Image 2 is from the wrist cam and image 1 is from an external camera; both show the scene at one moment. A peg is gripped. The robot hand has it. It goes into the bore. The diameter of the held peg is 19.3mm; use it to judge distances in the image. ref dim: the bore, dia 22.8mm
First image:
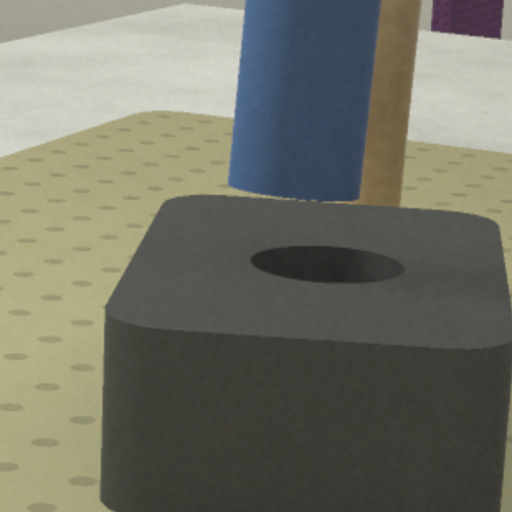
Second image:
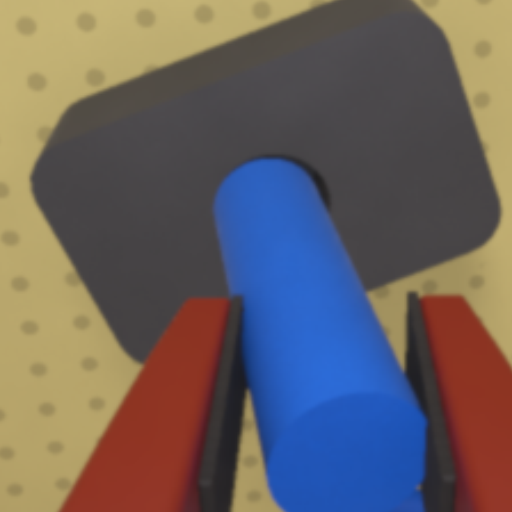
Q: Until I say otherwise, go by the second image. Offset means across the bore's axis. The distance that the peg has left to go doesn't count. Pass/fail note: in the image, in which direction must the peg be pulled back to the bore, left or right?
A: Right
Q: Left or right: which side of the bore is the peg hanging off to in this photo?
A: left
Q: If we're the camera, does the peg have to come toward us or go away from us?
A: away from us
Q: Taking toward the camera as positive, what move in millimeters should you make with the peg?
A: -5.4 mm
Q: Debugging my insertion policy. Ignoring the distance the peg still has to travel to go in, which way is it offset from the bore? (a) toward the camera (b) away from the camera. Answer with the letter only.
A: a
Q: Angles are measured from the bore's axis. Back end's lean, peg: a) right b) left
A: a
